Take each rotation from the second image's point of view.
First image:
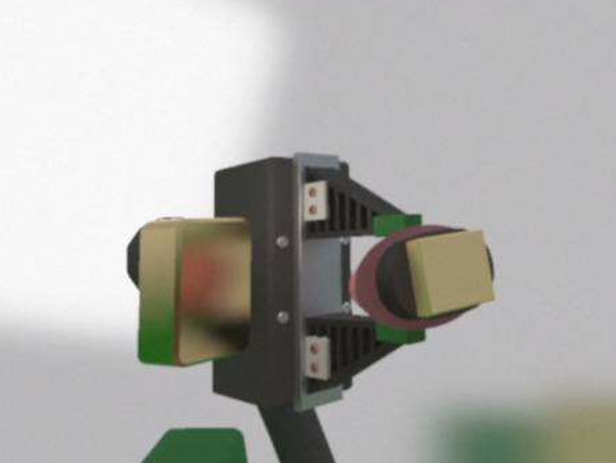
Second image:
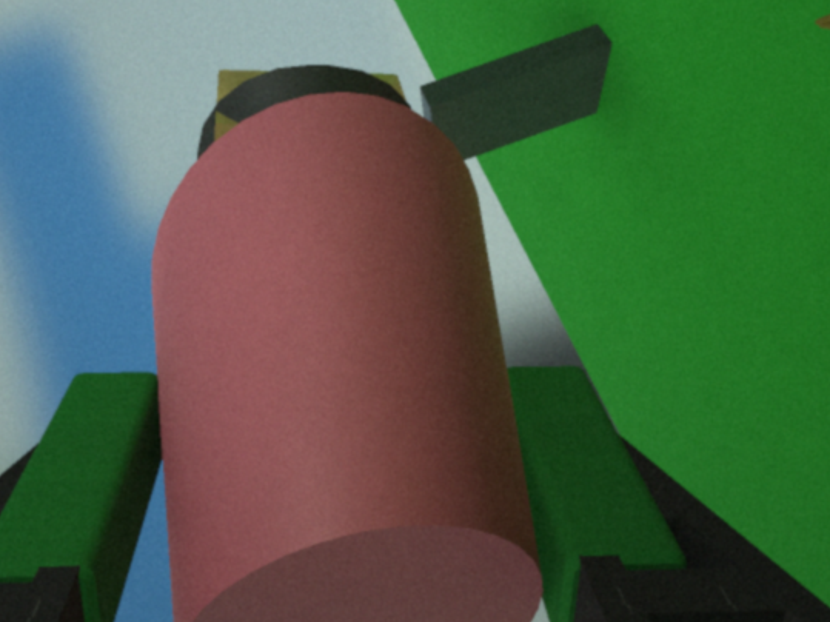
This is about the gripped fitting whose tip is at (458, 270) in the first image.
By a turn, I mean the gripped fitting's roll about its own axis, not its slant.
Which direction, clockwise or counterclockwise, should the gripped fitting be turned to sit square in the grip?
counterclockwise

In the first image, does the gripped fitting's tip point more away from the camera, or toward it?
toward
